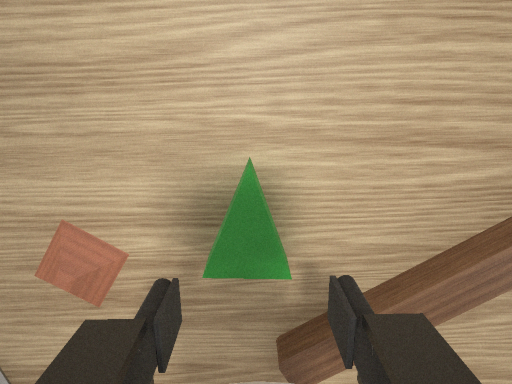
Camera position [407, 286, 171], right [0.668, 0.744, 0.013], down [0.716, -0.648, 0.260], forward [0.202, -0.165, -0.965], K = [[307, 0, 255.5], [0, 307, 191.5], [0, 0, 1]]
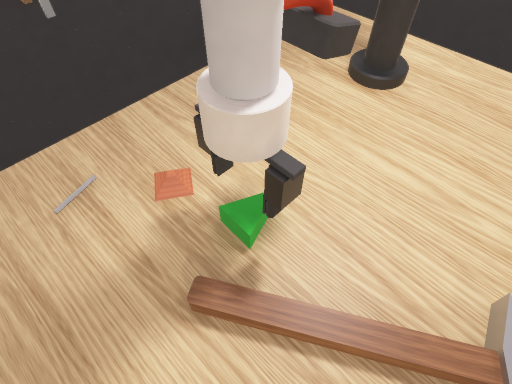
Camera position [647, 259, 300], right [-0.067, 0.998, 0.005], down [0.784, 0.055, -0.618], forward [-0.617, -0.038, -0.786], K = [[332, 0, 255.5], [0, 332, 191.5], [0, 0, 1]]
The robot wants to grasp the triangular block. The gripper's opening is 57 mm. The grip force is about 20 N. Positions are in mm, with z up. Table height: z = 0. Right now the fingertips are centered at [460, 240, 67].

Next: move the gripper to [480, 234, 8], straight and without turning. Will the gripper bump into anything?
Yes.

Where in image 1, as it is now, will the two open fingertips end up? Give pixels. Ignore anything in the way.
[221, 266] and [317, 265]

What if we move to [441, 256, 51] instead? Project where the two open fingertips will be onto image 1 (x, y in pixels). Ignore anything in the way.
[182, 224] and [320, 222]

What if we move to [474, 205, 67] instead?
[145, 372] and [283, 369]
